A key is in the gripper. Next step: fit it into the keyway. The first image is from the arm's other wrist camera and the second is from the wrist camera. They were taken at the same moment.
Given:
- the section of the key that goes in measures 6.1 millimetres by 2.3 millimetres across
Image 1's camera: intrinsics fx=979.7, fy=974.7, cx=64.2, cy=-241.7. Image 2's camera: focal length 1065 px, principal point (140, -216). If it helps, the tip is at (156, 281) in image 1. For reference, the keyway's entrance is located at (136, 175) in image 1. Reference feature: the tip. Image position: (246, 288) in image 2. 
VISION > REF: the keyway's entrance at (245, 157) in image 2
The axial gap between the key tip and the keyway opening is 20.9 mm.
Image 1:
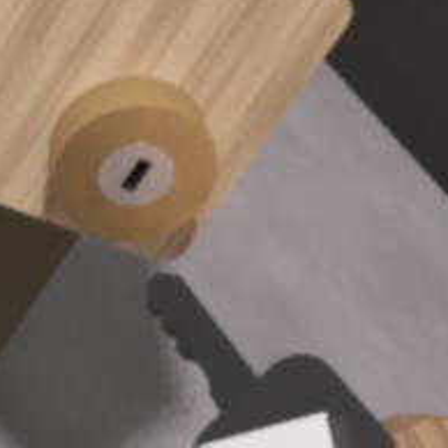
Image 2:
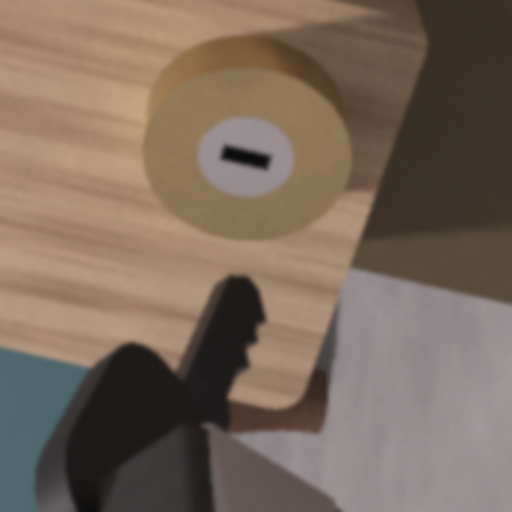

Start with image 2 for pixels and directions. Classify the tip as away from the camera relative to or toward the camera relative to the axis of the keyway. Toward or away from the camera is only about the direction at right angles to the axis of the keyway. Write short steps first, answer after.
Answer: Image 2: tip at (246, 288), keyway at (245, 157)
Image 1: tip at (156, 281), keyway at (136, 175)
Let g be the gap along the axis, d the offset away from image 2's camera, and s the offset to the right in image 2
s ≈ -0.3 mm
In image 2 it looks 13.4 mm out along the axis: 0.62 g + 0.79 d = 13.4
In image 1 it looks 13.8 mm out along the axis: 0.68 g - 0.31 d + 0.67 s = 13.8
Solving: g = 20.9 mm, d = 0.6 mm
So: Away
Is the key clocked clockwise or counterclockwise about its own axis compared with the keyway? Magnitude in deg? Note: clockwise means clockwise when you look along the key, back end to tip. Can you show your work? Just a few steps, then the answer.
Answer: Across its tip, its midline runs from (241, 281) to (252, 295)
Matched to the keyway, that would run from (238, 284) to (254, 291)
So it's rolled about 33° clockwise
So: Clockwise, 33°
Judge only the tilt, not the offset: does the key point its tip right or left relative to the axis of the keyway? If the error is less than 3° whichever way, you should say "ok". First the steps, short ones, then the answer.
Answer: Tip at (246, 288)
20 mm back along its center line: (200, 404)
If it were straight, that would be at (250, 458)
The difference has a component of 48.4 px left
At about 11.06 px/mm, that's 48.4 / 11.06 = 4.4 mm
Its back end leans asin(4.4 / 20) = 13° that way, so its tip points right
So: Right
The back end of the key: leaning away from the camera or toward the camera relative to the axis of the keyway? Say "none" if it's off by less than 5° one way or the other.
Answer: Toward
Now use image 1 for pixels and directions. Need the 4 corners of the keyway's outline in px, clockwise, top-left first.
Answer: (139, 157), (153, 163), (133, 192), (119, 187)
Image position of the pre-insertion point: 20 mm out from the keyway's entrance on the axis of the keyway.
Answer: (158, 278)
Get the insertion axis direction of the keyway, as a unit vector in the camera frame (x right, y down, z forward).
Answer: [-0.09, -0.32, 0.94]
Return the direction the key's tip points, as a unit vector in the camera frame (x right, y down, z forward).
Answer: [-0.37, -0.15, 0.92]
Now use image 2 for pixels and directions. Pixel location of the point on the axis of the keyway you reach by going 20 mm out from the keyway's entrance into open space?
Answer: (249, 277)
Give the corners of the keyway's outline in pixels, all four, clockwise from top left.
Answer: (223, 143), (272, 154), (267, 170), (219, 159)
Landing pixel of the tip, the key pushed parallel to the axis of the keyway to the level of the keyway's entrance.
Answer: (243, 161)
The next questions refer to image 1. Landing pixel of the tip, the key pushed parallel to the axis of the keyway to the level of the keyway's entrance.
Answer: (133, 173)
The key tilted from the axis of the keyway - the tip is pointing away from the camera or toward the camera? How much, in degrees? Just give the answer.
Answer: Away, 6°
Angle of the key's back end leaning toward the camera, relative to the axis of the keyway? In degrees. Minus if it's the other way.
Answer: +6
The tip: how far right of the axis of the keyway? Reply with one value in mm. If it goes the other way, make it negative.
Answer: -0.4
